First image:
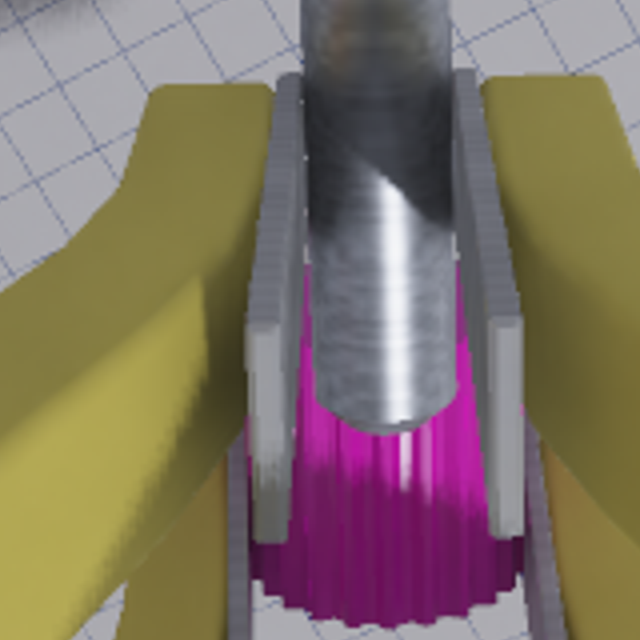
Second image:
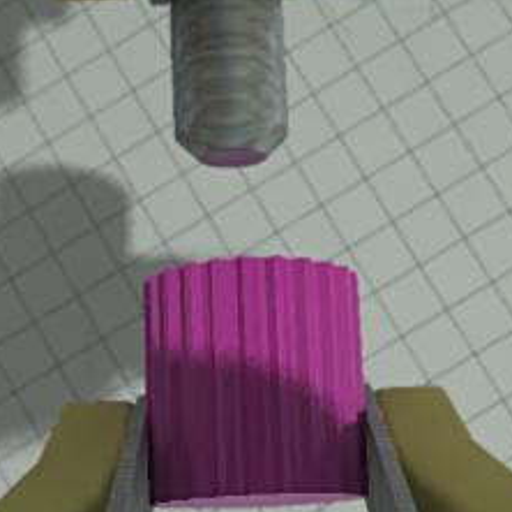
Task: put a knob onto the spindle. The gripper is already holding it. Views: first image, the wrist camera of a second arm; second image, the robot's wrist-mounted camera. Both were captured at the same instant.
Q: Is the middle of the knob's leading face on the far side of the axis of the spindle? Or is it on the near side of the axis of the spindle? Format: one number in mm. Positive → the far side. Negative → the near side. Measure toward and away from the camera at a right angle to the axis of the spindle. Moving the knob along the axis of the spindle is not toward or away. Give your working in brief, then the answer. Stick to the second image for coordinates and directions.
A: The second image: leading end at (251, 282), spindle at (232, 158)
The first image: leading end at (382, 299), spindle at (386, 415)
Let g be the gap along the axis, d the offset away from the second image's camera, and s the offset to the right in the second image
s ≈ 1.1 mm
In the second image it looks 12.1 mm out along the axis: 0.96 g + 0.28 d = 12.1
In the first image it looks -8.5 mm out along the axis: 0.9 g - 0.44 d - 0.02 s = -8.5
Solving: g = 4.4 mm, d = 28.2 mm
Answer: +28.2
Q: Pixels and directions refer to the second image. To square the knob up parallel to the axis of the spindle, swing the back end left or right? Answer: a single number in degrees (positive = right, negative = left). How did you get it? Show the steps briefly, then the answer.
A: Leading end at (251, 282)
20 mm back along its center line: (259, 487)
If it were straight, that would be at (260, 487)
The difference has a component of 1.5 px left
At about 10.41 px/mm, that's 1.5 / 10.41 = 0.1 mm
Its back end leans asin(0.1 / 20) = 0° that way
Answer: 0
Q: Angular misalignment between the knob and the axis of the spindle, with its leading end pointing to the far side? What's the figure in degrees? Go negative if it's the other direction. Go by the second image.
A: +3
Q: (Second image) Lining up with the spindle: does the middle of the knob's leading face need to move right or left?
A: Left
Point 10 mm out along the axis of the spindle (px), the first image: (389, 560)
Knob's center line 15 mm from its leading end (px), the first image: (386, 484)
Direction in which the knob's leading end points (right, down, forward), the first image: [-0.02, -0.97, -0.24]
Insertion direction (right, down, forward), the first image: [-0.03, -0.96, -0.29]
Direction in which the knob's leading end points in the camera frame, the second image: [-0.04, -0.98, 0.17]
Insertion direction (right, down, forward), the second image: [-0.05, -0.99, 0.13]
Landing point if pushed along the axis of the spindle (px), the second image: (249, 239)
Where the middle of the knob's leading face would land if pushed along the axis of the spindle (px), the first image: (380, 245)
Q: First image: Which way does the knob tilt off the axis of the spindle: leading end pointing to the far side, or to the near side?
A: Far side
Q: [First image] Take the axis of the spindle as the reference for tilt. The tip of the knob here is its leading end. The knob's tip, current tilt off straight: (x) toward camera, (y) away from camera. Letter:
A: y
